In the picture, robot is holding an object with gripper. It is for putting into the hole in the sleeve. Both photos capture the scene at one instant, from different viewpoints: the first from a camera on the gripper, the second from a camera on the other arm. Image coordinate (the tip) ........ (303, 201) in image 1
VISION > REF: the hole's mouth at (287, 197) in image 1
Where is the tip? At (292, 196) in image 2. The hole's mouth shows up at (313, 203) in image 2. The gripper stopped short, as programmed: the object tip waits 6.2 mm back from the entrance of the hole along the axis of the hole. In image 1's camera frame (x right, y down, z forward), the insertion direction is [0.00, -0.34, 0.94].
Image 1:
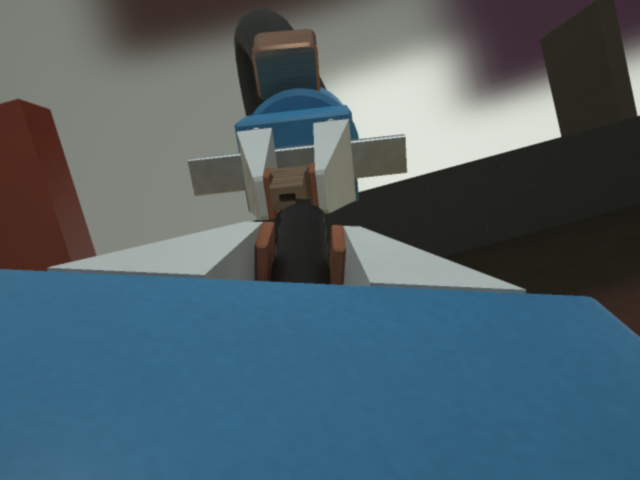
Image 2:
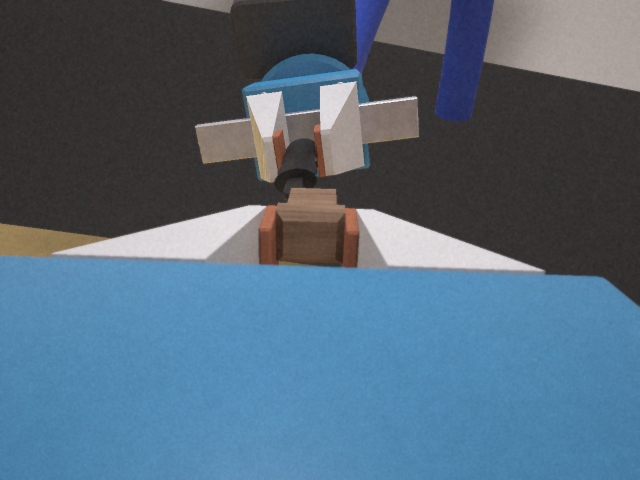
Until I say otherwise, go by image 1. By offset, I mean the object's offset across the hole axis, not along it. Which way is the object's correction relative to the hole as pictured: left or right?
Left
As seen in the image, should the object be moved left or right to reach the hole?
Left
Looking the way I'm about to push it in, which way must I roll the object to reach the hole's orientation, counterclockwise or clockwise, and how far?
Counterclockwise, 9.0°.
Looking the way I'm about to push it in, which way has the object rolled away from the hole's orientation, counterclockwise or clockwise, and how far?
Clockwise, 9.0°.
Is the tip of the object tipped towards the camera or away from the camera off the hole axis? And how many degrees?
towards, 0.3°
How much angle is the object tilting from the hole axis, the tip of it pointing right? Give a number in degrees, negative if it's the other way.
-1.1
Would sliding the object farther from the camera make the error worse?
No
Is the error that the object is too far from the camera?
No
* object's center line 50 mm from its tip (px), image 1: (300, 267)
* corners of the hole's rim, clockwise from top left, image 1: (278, 194), (295, 192), (296, 200), (279, 202)
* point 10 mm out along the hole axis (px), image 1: (285, 206)
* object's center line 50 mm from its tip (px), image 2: (300, 157)
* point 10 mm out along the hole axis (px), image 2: (314, 192)
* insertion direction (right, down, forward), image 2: [-0.02, 0.37, -0.93]
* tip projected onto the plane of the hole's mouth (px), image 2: (290, 203)
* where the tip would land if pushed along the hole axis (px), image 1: (304, 196)
